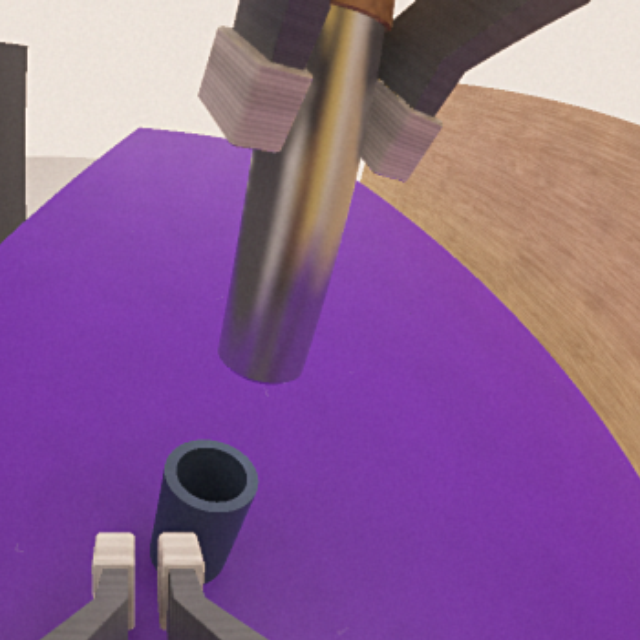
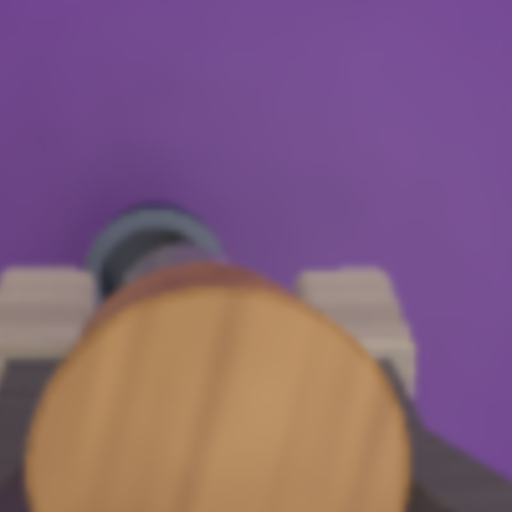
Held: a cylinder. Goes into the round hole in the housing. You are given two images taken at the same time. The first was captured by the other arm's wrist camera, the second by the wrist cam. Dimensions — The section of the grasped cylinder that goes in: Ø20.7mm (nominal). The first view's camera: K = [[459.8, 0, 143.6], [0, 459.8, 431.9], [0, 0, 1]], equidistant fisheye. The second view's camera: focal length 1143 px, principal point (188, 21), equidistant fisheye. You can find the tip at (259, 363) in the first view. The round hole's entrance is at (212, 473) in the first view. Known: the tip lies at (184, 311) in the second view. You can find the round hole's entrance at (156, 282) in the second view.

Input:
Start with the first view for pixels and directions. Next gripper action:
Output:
Shift the cylinder 3.7 mm left and 2.1 mm closer to the camera. Then slide it straight in.
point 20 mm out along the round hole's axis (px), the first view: (226, 422)
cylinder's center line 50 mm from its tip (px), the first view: (307, 149)
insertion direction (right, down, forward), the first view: [-0.09, 0.72, 0.69]
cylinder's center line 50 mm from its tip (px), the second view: (193, 353)
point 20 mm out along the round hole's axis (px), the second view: (156, 295)
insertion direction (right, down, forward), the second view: [-0.03, 0.12, 0.99]
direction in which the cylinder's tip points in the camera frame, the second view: [-0.02, 0.16, 0.99]
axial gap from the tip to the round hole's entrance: 38.6 mm
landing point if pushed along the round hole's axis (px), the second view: (178, 284)
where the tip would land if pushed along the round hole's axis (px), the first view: (225, 472)
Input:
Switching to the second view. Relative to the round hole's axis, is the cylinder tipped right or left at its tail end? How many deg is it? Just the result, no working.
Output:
0°
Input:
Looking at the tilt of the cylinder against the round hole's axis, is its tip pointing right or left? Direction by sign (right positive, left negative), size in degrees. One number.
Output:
0
